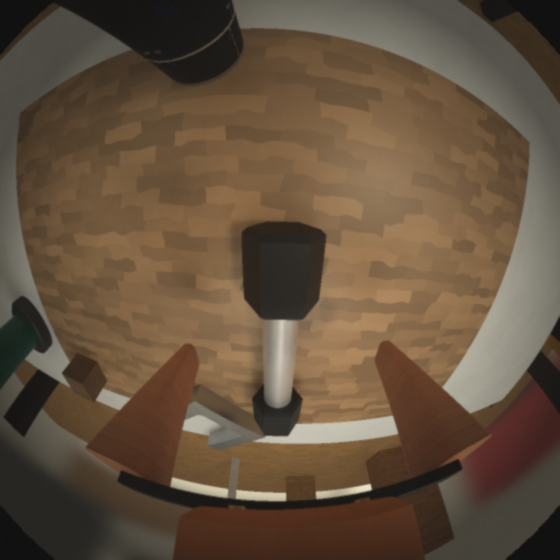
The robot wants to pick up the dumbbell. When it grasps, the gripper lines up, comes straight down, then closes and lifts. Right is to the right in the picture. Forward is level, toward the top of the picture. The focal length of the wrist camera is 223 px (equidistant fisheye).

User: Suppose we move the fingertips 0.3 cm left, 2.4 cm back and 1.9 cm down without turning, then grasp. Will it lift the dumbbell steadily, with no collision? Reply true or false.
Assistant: false
